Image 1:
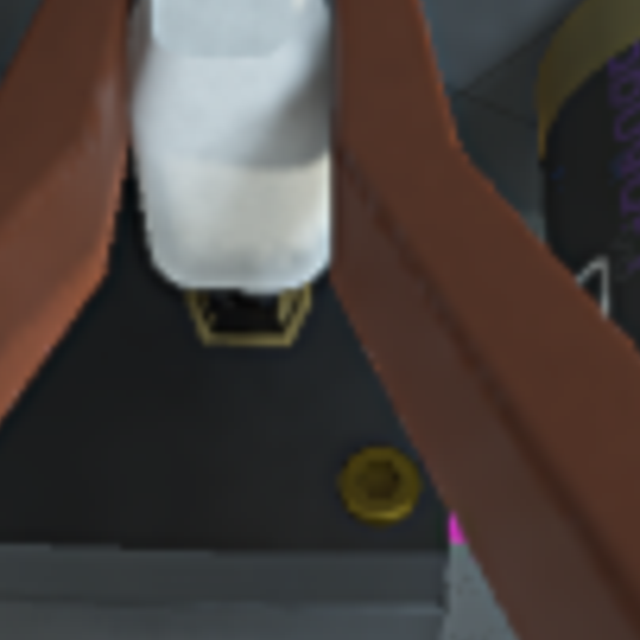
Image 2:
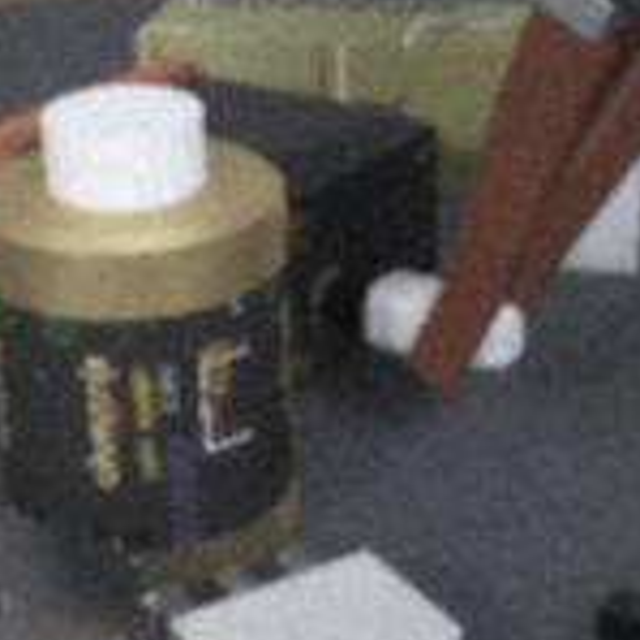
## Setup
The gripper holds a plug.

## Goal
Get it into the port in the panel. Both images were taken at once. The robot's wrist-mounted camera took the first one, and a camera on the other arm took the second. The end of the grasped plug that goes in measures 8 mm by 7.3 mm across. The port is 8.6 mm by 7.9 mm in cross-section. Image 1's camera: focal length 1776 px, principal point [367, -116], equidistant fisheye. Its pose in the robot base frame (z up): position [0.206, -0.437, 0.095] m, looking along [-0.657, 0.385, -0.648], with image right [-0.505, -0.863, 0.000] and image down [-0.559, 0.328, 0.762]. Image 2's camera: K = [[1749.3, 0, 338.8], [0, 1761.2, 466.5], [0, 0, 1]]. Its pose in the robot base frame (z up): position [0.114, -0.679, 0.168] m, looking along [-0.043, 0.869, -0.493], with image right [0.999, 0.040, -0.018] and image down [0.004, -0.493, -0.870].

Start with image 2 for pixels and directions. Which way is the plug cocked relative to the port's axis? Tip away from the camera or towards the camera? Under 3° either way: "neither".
neither
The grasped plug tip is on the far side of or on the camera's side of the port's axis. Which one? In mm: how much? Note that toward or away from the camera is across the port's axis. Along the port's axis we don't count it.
0 mm
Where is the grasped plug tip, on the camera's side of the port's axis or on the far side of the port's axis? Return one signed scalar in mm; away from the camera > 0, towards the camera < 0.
0
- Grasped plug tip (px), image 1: [248, 289]
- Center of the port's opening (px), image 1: [248, 293]
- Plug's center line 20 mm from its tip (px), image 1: [237, 163]
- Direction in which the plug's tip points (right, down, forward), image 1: [-0.02, 0.65, 0.76]
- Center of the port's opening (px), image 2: [328, 294]
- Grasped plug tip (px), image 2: [332, 294]
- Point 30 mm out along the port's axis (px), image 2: [458, 328]
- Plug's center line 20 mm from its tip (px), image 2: [419, 316]
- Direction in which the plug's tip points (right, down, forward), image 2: [-0.83, -0.26, 0.49]
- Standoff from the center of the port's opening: 1 mm
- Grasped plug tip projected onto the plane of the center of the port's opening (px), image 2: [328, 293]
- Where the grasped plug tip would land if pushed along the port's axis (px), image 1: [248, 295]
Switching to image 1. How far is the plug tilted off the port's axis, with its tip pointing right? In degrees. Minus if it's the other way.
0
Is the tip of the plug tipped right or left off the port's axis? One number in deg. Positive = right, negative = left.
0
